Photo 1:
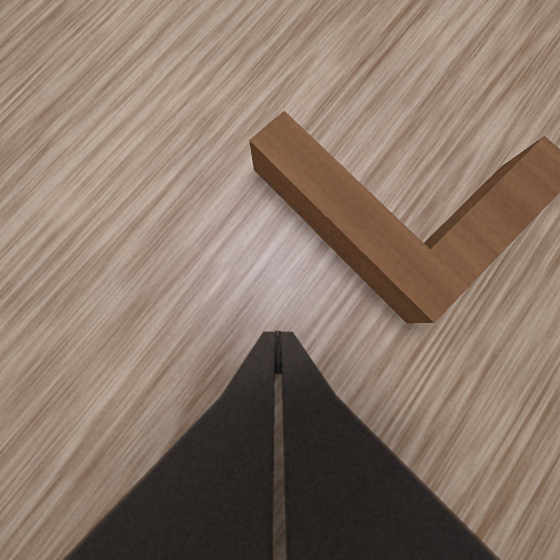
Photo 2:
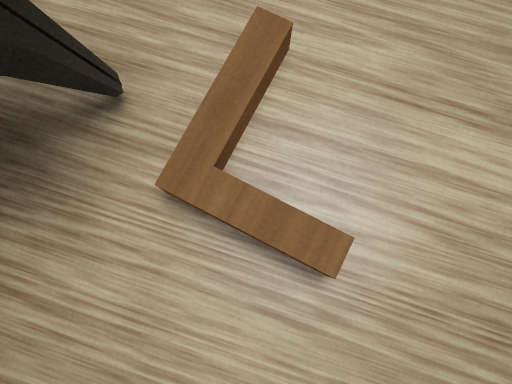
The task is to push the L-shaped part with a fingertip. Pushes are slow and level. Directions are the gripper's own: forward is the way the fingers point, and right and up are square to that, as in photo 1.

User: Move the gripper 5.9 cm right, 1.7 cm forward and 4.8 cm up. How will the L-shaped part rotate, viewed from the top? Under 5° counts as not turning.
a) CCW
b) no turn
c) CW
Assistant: b

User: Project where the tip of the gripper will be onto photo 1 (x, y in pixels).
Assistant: (396, 229)
